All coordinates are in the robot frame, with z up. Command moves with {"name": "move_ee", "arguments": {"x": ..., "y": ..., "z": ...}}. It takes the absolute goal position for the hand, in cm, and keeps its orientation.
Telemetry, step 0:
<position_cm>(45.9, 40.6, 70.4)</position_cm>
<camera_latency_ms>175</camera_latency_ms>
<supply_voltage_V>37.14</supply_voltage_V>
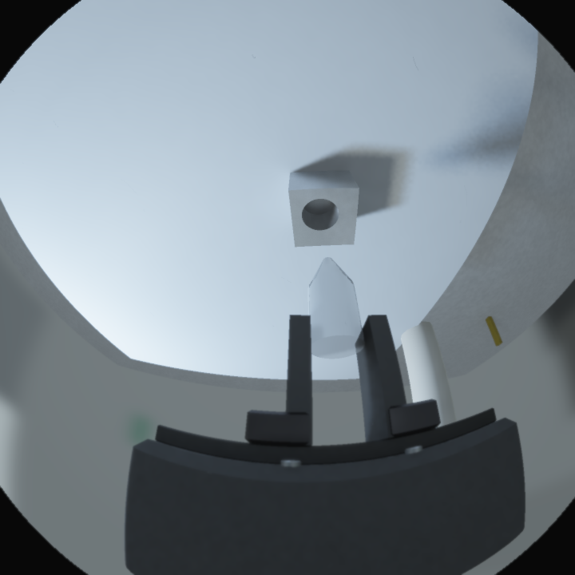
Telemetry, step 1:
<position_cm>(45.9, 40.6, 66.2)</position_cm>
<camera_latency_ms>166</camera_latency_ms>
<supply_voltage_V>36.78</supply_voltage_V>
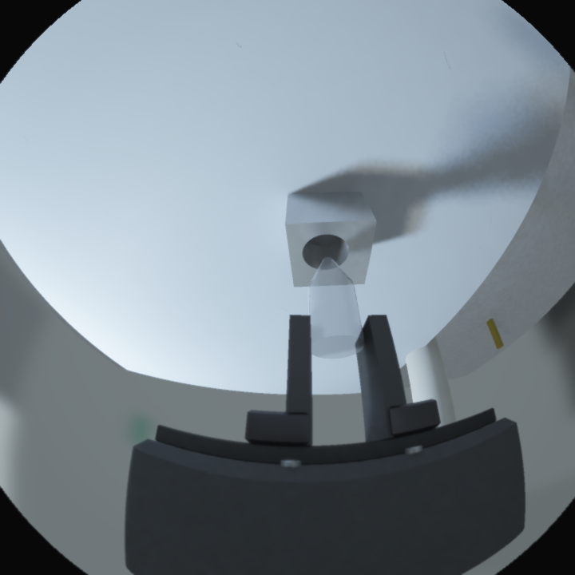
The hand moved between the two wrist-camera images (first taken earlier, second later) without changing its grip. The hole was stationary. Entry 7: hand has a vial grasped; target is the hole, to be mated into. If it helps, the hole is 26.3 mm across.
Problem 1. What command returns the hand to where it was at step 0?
{"name": "move_ee", "arguments": {"x": 45.9, "y": 40.6, "z": 70.4}}
